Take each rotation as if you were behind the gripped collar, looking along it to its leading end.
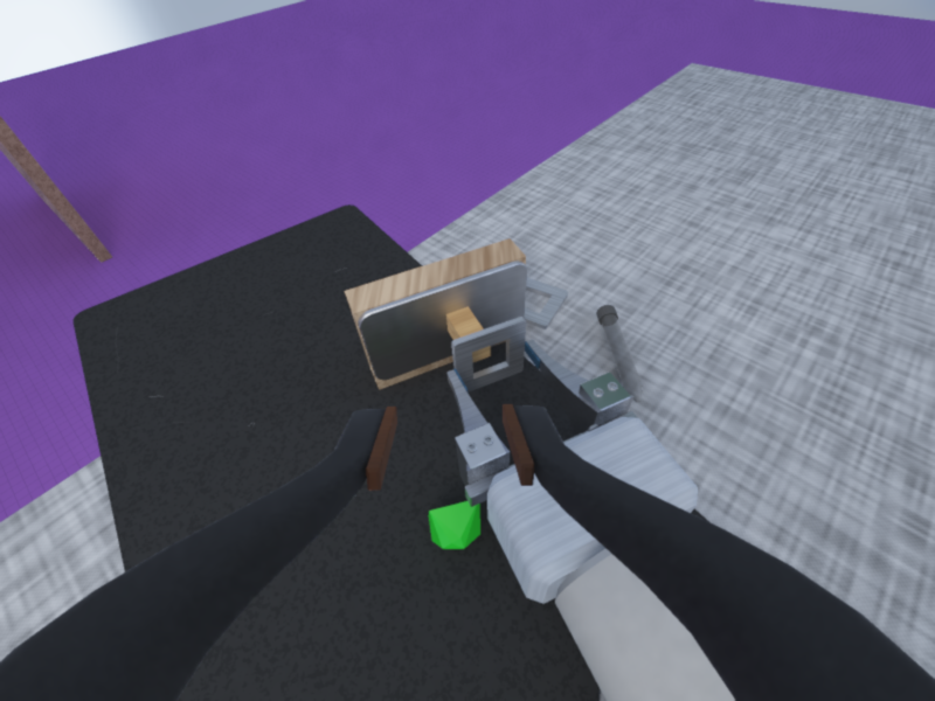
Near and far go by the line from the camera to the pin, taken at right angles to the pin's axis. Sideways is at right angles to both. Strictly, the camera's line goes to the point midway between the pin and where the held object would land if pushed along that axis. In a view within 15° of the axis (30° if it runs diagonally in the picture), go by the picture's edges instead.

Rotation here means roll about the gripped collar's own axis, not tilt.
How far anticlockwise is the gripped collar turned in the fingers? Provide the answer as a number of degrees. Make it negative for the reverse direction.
-1
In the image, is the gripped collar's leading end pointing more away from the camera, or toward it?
Away
